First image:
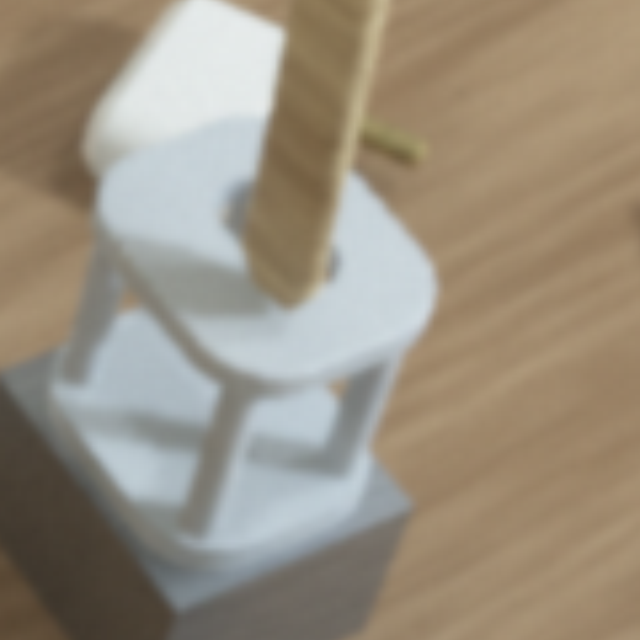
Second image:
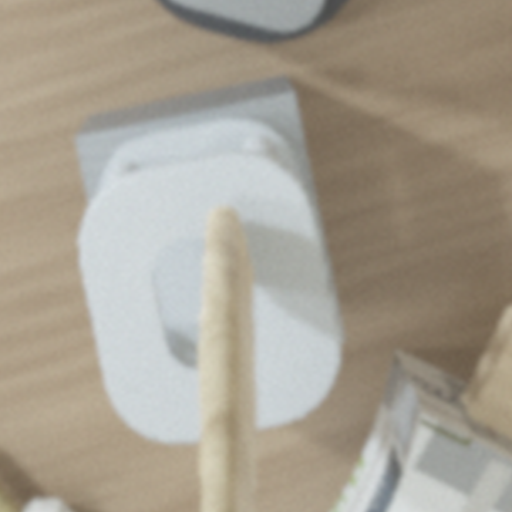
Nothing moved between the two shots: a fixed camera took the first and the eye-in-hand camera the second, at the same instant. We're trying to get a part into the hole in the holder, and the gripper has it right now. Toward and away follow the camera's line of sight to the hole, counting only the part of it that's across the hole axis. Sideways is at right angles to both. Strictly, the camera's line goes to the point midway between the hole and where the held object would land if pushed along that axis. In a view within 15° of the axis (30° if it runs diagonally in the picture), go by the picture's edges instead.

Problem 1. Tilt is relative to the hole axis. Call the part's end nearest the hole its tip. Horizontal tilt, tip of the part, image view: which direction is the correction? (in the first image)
Left
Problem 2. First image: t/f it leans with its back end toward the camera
false
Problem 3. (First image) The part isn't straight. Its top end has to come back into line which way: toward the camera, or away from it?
toward
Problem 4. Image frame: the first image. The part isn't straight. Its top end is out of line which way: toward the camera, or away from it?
away
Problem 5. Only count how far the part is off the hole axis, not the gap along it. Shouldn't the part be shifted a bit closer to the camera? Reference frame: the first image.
No
